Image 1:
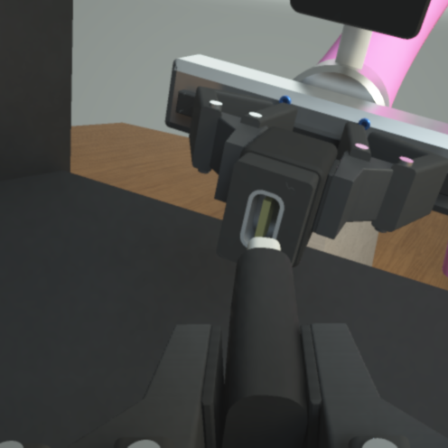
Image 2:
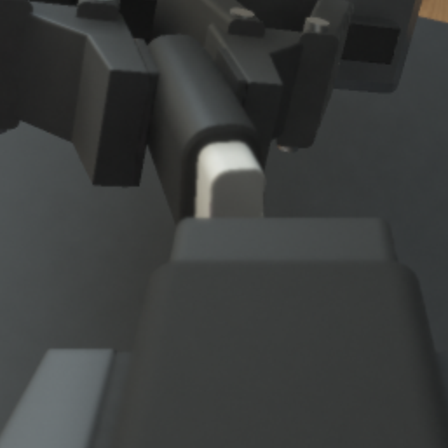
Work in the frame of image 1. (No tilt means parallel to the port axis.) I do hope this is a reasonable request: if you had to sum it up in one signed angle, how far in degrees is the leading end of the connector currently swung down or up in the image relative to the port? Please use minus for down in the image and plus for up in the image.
+3°
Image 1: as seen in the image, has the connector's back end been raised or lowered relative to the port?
it's been lowered.
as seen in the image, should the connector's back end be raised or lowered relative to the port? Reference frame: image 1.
it should be raised.
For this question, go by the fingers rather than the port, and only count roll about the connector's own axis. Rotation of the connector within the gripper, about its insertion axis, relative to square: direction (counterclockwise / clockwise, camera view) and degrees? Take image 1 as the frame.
clockwise, 8°
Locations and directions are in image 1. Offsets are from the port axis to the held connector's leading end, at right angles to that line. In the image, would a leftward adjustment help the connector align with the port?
Yes
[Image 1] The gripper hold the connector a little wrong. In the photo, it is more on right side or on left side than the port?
Right side
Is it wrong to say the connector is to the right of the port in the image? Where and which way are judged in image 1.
No
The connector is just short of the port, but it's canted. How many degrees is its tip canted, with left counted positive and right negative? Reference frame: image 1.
+17°
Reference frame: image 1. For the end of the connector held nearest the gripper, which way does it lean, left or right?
right
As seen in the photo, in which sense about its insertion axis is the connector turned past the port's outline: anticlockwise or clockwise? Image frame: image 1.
anticlockwise
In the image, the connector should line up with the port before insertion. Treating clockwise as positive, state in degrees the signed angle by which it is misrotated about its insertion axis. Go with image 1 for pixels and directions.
-5°
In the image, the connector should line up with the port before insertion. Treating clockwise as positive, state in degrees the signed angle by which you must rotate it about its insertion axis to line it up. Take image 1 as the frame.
+5°
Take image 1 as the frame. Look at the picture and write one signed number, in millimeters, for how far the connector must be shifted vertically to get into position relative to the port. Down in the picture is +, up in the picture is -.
-1 mm
